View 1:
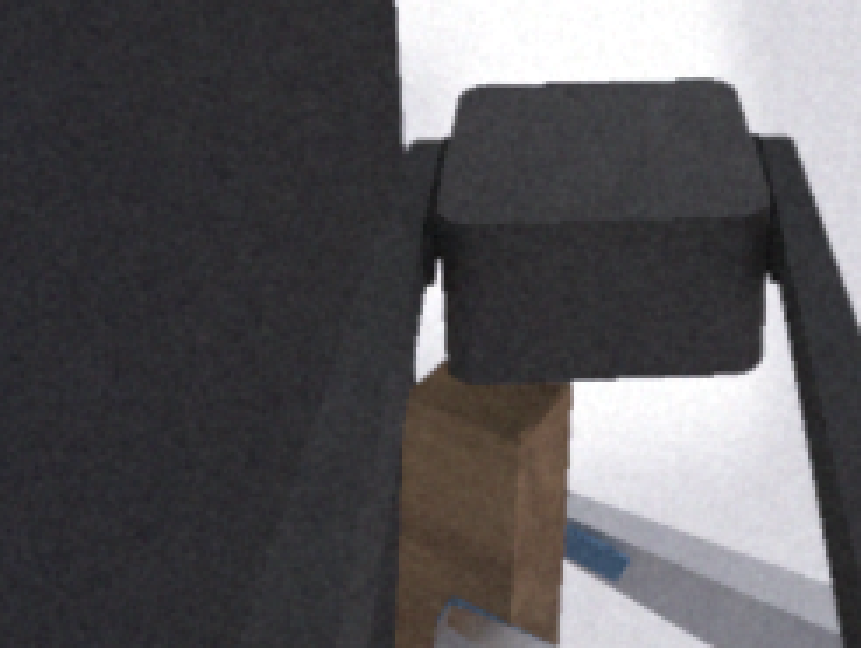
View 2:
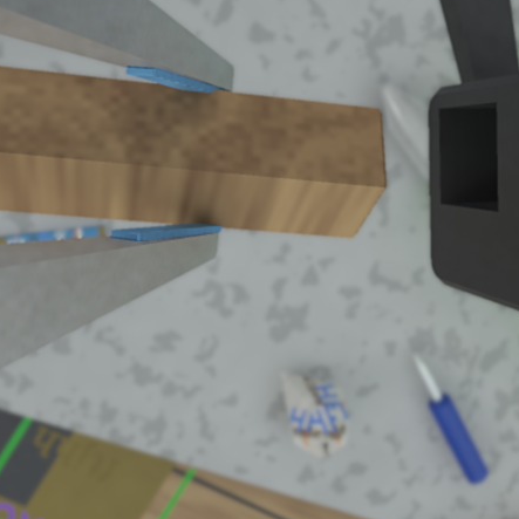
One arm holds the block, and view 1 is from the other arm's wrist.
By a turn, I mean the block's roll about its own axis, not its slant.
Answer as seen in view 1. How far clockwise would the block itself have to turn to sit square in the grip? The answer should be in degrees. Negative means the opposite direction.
-30
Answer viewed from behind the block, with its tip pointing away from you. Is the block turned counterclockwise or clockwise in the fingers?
counterclockwise
